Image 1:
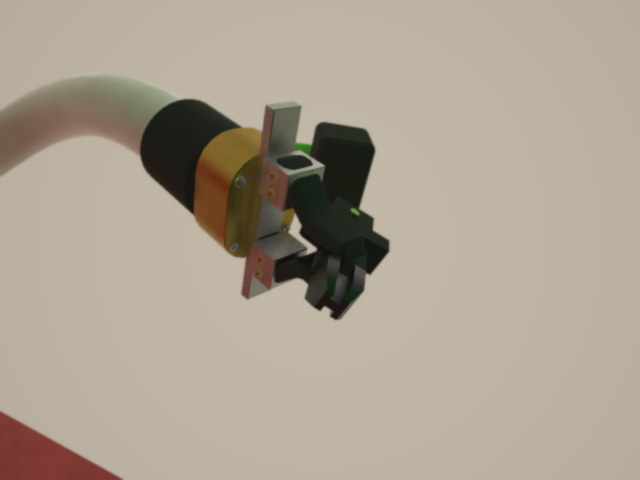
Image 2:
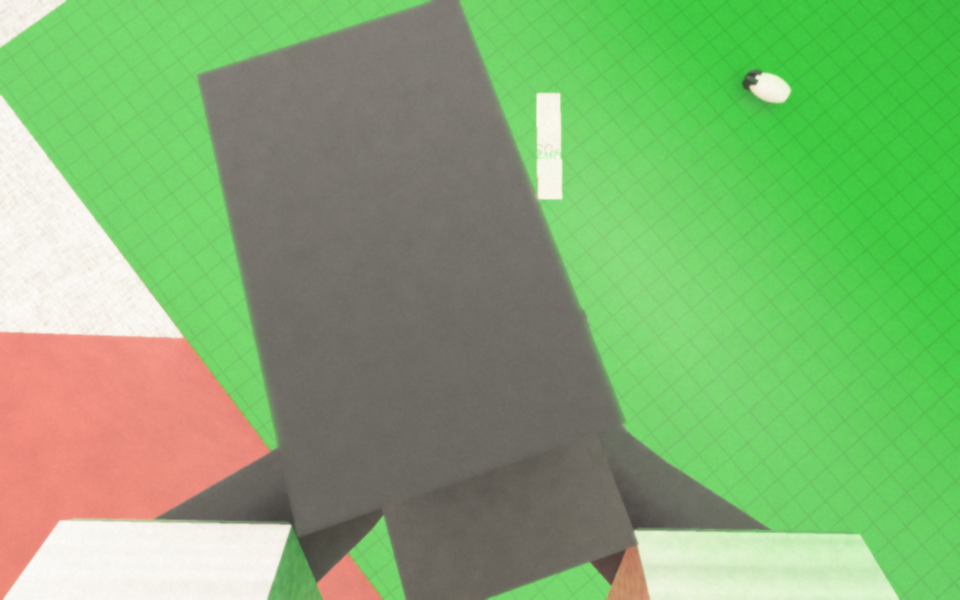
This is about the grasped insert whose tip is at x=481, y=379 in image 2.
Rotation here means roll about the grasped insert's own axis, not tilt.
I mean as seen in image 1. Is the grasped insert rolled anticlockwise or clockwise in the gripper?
Clockwise

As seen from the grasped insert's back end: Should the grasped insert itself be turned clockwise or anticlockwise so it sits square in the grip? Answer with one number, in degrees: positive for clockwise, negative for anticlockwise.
+19.6

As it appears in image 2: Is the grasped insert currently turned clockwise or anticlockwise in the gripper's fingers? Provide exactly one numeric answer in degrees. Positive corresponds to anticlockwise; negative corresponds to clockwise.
+19.6

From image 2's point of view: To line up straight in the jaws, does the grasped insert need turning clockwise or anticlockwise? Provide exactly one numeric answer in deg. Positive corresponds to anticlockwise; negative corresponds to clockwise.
-19.6
